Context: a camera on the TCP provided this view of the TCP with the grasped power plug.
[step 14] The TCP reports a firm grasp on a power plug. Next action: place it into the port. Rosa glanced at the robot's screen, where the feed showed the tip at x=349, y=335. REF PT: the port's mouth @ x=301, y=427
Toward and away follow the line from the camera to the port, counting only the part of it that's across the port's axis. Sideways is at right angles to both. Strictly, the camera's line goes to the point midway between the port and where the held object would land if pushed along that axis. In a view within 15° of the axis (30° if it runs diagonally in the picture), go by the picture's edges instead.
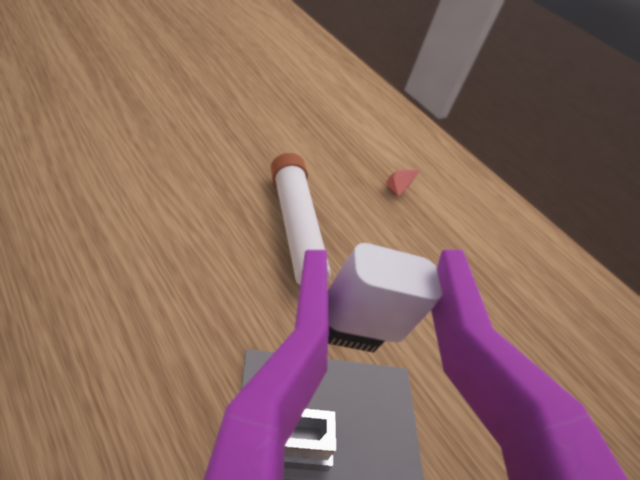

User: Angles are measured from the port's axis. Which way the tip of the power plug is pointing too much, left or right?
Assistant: It points too much to the left.

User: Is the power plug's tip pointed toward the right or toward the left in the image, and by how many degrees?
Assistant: Toward the left, 6°

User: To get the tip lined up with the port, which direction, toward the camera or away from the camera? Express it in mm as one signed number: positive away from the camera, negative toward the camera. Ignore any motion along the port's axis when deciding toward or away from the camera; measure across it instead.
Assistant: 0.7

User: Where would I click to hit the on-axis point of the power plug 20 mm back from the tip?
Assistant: x=376, y=300

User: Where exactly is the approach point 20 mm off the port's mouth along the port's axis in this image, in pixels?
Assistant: x=312, y=408

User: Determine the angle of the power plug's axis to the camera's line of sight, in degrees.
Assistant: 40°

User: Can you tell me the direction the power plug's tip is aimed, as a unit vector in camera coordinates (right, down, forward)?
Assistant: [-0.34, 0.64, 0.69]

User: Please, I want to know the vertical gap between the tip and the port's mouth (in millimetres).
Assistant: 75.7 mm

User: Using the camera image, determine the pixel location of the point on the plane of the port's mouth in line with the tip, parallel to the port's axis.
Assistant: x=300, y=428

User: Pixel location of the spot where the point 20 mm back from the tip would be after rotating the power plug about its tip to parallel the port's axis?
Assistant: x=369, y=299

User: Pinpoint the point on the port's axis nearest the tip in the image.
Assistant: x=351, y=334
